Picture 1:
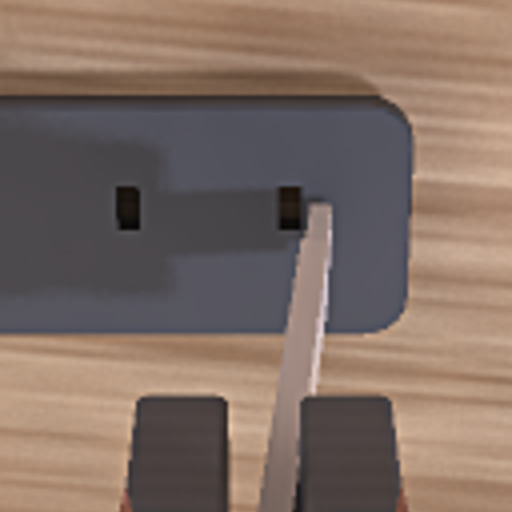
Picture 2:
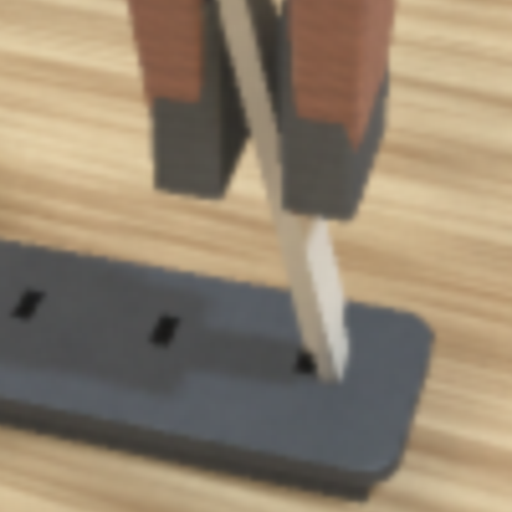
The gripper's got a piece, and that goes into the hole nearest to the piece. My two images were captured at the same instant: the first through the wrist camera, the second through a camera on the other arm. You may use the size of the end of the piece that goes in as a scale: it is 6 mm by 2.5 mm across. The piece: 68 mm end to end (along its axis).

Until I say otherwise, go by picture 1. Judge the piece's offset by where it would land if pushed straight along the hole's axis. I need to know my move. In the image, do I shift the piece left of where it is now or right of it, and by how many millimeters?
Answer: Left of it, 4 mm

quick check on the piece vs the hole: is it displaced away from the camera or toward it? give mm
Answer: away from the camera, 2 mm

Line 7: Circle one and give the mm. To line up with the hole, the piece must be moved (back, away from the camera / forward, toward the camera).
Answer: Forward, toward the camera, 2 mm

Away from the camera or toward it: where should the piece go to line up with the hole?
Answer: Toward it

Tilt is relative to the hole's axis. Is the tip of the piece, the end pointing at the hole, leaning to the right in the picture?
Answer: Yes

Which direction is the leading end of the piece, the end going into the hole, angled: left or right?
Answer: right

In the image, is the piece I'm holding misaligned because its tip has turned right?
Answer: Yes

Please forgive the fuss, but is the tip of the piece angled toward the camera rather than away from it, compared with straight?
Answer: Yes

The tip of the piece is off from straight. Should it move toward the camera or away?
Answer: away

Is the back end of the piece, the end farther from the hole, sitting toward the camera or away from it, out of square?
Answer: Away from it
